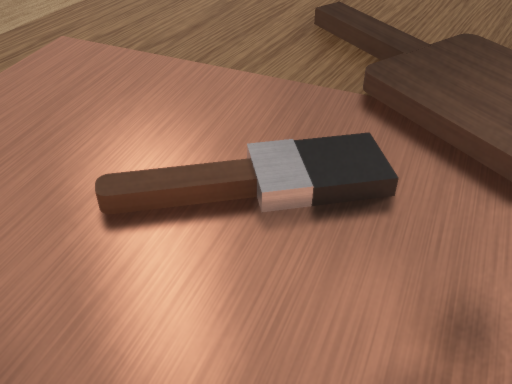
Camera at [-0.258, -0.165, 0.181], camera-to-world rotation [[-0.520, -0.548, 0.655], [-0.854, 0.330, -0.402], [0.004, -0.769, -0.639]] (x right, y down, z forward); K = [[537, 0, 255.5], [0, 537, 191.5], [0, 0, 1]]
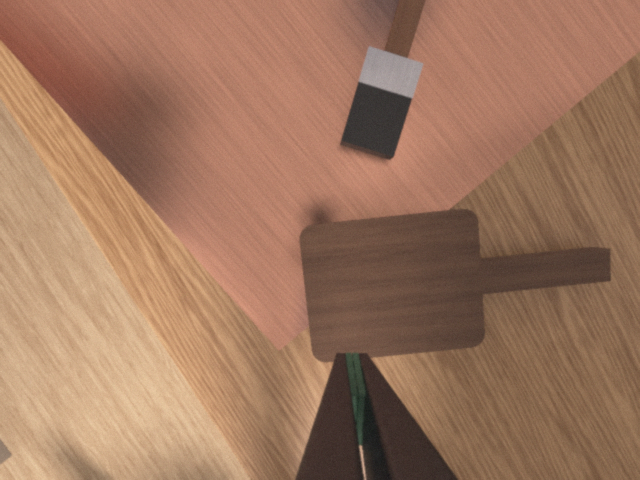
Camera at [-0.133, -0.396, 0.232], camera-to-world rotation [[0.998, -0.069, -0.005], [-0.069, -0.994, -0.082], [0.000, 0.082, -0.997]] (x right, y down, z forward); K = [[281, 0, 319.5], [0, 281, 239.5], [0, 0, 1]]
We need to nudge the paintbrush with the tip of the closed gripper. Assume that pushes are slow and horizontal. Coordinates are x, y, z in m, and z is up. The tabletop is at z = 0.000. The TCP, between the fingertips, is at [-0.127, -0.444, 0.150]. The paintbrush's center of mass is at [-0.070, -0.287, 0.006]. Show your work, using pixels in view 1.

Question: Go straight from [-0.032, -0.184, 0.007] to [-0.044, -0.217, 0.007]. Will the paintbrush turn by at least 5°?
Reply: Center of mass: [267, 175]
Path: [50, 198] to [122, 190]
The line of the push goes through the center of mass.
That leaves almost no lever to turn it.
Answer: No
